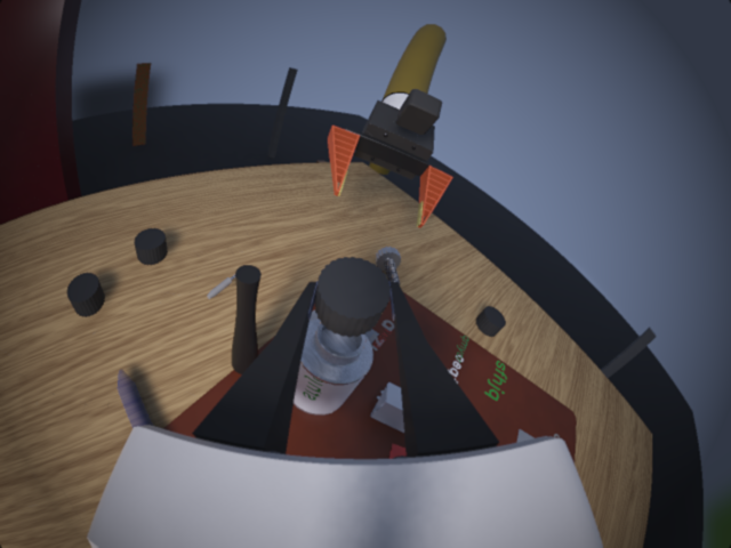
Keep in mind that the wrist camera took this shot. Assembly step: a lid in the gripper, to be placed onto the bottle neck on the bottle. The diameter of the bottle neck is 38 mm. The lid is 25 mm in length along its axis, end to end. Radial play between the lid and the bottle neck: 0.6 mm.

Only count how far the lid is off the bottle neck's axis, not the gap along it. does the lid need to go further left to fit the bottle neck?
no
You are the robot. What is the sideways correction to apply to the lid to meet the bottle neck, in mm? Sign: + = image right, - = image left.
+5 mm
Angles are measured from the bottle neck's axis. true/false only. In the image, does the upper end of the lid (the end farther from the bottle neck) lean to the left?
true
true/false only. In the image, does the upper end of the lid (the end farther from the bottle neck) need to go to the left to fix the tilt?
false
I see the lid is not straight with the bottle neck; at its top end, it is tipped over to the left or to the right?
It is tipped to the left.
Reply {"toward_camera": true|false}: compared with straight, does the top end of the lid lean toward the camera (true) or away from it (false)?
{"toward_camera": true}
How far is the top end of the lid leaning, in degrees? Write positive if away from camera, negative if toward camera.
-13°
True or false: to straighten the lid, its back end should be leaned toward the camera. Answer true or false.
false
